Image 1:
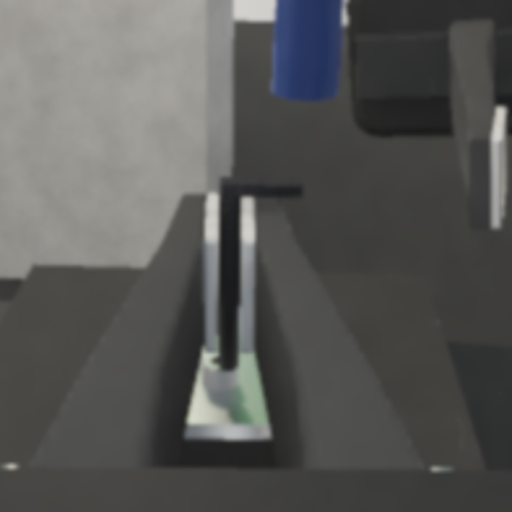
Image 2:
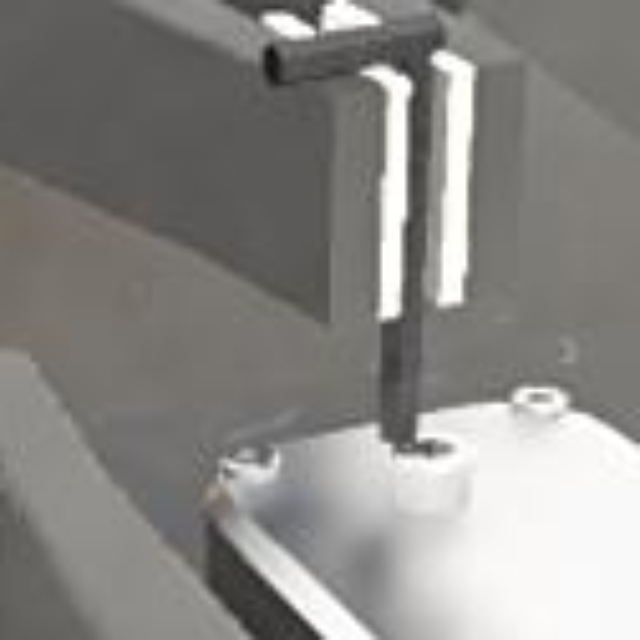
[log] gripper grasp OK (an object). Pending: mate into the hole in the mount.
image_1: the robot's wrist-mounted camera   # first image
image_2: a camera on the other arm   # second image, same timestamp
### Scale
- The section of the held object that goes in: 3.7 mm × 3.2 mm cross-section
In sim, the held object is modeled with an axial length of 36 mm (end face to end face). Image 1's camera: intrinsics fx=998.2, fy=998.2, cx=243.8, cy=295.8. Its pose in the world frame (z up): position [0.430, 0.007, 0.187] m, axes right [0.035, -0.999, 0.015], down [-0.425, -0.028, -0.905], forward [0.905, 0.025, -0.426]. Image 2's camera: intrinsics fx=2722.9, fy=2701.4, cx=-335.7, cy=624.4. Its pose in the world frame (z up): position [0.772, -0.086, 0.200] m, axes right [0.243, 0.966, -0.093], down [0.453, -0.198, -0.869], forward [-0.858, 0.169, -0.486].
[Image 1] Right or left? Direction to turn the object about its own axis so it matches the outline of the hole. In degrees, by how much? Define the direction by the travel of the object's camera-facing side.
Hard to tell from this view: probably between 19° left and 22° right. I'd look again from closer, or from another side.

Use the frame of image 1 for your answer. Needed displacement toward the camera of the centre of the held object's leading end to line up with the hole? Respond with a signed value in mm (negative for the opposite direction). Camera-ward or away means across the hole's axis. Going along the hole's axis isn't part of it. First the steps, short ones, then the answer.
Image 1: leading end at (228, 367), hole at (219, 361)
Image 2: leading end at (397, 437), hole at (432, 448)
Let g be the gap along the axis, d the offset away from image 1's camera, and s the offset to the right in image 1
s ≈ 1.6 mm
In image 1 it looks -1.2 mm out along the axis: 0.88 g + 0.48 d = -1.2
In image 2 it looks 0.8 mm out along the axis: 0.9 g - 0.37 d - 0.23 s = 0.8
Solving: g = 0.2 mm, d = -2.8 mm
Answer: -2.8
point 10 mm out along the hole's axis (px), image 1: (219, 311)
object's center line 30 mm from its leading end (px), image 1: (230, 210)
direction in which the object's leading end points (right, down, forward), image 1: [-0.01, 0.90, 0.43]
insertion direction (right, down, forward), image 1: [-0.01, 0.90, 0.43]
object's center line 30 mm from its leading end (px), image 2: (411, 90)
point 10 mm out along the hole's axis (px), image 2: (437, 336)
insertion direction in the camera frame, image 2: [0.09, 0.87, 0.49]
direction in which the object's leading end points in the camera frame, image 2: [0.09, 0.87, 0.49]
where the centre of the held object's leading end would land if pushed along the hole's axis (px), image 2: (397, 439)
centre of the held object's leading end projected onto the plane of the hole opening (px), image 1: (228, 368)

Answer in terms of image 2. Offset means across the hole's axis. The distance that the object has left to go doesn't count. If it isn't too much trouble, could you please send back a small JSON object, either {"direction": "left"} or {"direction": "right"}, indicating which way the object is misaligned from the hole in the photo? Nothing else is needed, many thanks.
{"direction": "left"}
